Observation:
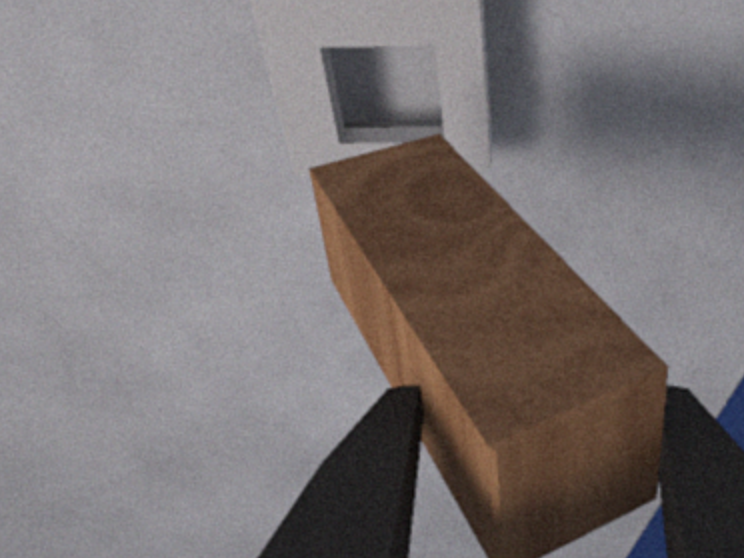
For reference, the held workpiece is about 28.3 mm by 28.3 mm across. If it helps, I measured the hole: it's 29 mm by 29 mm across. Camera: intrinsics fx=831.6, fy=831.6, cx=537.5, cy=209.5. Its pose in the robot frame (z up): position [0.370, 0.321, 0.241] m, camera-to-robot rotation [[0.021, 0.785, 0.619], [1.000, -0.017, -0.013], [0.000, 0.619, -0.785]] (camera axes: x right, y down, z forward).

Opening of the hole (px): (384, 96)
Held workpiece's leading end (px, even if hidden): (383, 206)
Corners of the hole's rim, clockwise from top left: (319, 47), (434, 45), (445, 141), (339, 143)
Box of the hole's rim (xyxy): [319, 45, 445, 143]
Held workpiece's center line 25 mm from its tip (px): (428, 266)
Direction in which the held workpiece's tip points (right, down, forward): [-0.48, -0.47, 0.74]
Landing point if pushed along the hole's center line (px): (410, 93)
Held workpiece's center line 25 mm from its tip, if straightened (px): (364, 285)
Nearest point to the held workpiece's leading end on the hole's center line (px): (352, 209)
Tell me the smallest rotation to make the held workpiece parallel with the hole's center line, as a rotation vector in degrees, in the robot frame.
[29, 5, 0]
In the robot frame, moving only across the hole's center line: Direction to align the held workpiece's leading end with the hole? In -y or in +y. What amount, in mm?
6.8 mm -y
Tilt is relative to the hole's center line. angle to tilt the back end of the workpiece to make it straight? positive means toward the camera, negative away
-15.0°
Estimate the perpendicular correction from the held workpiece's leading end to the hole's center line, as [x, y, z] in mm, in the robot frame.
[0.9, -6.8, 0.0]
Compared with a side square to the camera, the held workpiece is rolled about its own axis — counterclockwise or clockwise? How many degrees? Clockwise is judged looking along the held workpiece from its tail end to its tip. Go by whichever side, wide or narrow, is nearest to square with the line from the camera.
23.3 deg clockwise
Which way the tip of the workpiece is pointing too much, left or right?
It points too much to the left.
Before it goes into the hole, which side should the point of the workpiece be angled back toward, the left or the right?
It should be angled back toward the right.
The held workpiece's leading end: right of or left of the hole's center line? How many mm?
6.1 mm right
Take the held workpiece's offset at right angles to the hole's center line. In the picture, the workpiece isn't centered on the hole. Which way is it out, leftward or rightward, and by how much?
Rightward, 6.1 mm
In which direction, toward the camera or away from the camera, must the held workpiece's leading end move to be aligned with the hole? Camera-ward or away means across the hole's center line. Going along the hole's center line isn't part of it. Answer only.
Away
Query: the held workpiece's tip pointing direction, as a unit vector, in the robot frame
[0.08, -0.49, -0.87]
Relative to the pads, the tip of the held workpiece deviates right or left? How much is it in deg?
28.9 deg left
